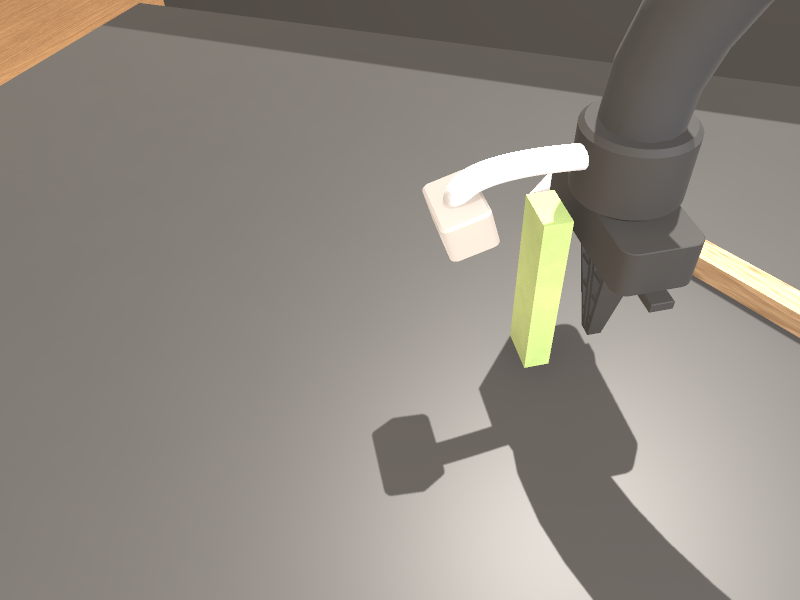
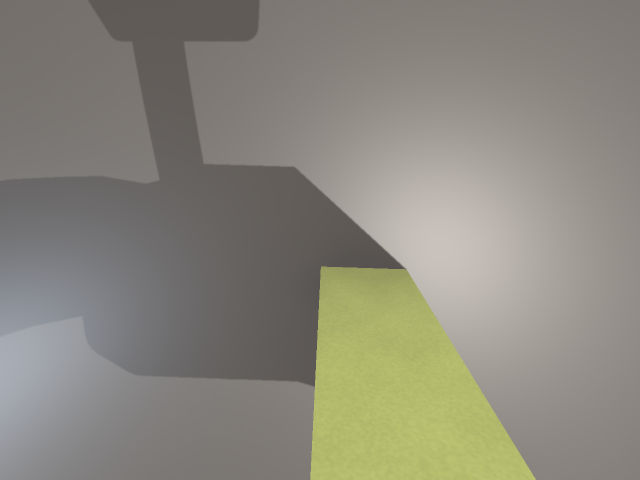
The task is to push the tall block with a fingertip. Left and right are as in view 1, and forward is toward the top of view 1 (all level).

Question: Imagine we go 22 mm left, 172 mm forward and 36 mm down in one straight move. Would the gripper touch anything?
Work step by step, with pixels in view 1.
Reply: Path of the gripper's tip: [590, 328] to [520, 215]
Height above the table: 15 mm to -21 mm
After 73 mm, a finger hits the table at [562, 272].
Answer: Yes.
